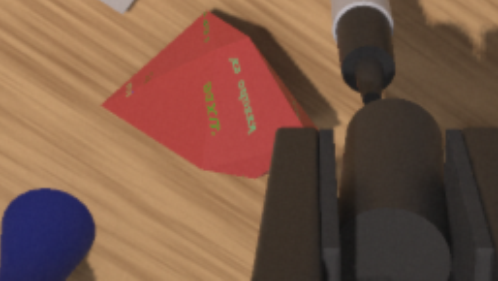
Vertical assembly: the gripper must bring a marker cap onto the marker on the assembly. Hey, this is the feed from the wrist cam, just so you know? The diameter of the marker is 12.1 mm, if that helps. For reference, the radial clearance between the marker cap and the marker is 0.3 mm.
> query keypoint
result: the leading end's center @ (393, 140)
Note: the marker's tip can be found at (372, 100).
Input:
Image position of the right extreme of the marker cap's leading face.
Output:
(442, 137)
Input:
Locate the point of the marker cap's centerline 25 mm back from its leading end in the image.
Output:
(391, 244)
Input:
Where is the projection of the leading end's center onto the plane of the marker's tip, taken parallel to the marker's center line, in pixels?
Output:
(382, 68)
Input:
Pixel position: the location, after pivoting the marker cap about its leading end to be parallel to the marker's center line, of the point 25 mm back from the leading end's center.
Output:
(410, 250)
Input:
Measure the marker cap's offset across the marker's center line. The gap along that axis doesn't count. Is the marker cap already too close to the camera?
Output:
Yes
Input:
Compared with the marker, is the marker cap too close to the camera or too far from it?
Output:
Too close
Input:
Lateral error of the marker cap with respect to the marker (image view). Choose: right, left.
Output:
Right
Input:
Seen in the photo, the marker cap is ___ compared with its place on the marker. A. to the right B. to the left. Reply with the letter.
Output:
A
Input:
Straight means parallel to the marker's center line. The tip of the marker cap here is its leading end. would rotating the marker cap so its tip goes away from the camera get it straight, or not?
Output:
no
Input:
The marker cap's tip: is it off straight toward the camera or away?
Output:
Away, by 3°.
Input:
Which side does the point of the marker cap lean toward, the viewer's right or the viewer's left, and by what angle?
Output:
The viewer's right, 6°
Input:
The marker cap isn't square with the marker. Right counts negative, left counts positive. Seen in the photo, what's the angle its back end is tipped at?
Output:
6°
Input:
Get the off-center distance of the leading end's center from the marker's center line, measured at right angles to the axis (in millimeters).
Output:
7 mm
